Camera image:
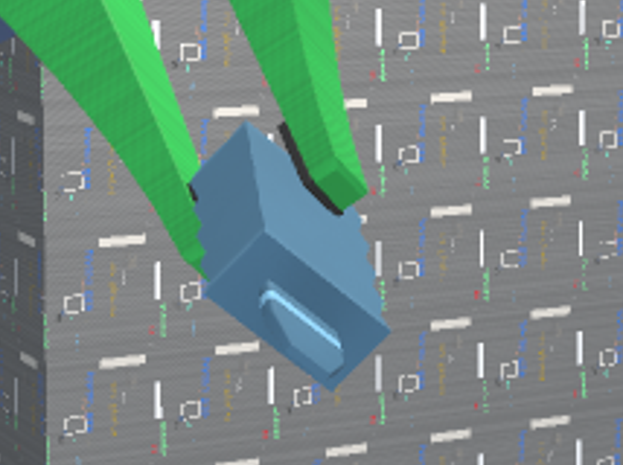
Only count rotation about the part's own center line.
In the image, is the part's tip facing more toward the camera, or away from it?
Toward
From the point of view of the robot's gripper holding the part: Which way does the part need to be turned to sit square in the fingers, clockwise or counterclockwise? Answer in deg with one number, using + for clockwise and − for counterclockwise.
-13
